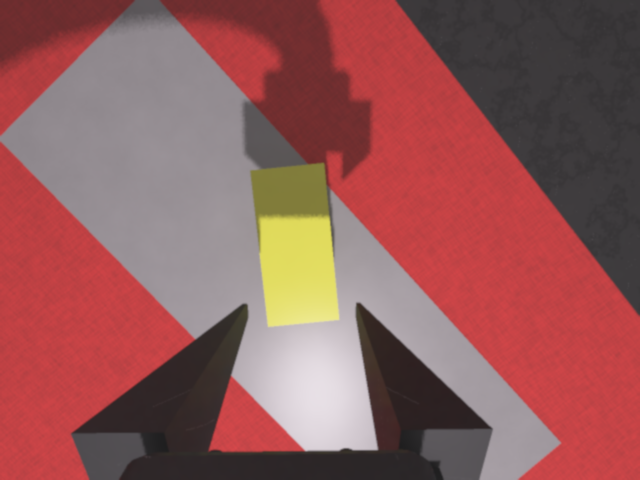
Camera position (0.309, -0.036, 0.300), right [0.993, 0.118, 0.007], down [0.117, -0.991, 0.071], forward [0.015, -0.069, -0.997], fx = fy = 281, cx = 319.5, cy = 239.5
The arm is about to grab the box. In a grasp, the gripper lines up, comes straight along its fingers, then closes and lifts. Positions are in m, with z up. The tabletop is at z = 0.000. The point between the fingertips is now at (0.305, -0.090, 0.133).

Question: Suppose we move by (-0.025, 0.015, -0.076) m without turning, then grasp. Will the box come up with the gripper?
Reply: No.

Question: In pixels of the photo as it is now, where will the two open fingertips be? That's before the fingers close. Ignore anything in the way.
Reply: (242, 261) and (317, 261)

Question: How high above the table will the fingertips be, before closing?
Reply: 0.057 m

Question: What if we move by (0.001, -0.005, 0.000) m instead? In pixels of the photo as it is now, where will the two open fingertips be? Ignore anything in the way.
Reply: (248, 317) and (355, 316)

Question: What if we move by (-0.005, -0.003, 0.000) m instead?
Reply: (239, 312) and (346, 311)

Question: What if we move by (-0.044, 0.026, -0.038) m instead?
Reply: (204, 251) and (293, 250)

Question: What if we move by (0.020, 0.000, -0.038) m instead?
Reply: (287, 296) and (375, 295)

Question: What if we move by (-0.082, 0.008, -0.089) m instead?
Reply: (183, 259) and (255, 259)

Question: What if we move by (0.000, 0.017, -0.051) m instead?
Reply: (266, 268) and (349, 267)

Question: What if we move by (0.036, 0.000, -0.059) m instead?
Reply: (309, 291) and (389, 290)

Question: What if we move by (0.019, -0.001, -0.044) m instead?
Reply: (286, 295) and (371, 294)
